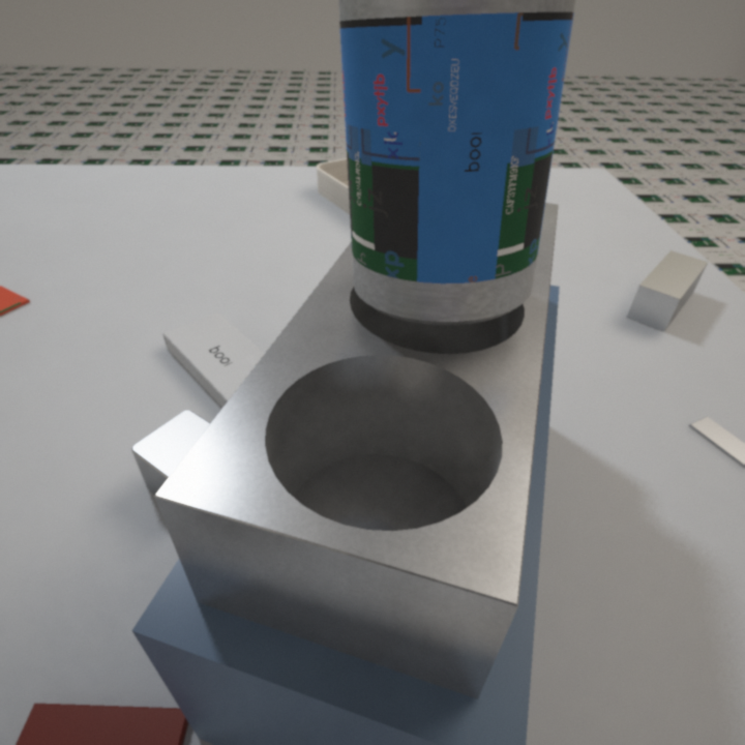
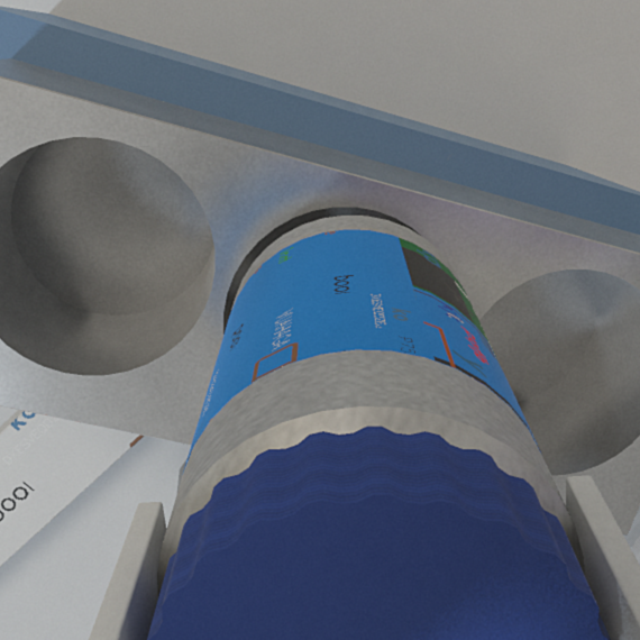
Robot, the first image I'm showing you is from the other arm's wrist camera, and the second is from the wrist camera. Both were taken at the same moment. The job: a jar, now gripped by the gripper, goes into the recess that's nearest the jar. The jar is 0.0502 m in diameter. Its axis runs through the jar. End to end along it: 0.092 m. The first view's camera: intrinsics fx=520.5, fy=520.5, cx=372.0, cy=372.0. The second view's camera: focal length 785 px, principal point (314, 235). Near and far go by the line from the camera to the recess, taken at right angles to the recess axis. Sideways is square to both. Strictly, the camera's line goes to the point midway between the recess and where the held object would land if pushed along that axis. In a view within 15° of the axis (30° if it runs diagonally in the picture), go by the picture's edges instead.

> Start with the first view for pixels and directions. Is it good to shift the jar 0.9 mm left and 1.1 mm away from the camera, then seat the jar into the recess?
No. Swing the jar's tail end 4° right and 7° toward the camera, pivoting on its leading end. Then make that move, and guide it straight in.

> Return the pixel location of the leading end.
(441, 287)

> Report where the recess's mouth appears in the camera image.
(436, 300)

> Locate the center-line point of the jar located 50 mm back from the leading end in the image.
(450, 90)

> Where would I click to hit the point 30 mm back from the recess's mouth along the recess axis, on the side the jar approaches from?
(448, 201)

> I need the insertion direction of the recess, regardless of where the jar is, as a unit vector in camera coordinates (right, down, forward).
[-0.02, 0.76, 0.65]

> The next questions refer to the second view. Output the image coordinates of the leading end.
(350, 326)

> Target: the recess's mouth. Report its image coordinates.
(341, 321)

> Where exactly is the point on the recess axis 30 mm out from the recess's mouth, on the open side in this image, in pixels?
(364, 378)

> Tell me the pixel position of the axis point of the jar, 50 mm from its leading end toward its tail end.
(360, 459)

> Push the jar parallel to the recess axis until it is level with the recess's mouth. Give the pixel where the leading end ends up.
(346, 317)

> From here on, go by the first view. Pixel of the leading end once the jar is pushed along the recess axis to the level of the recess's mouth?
(439, 302)
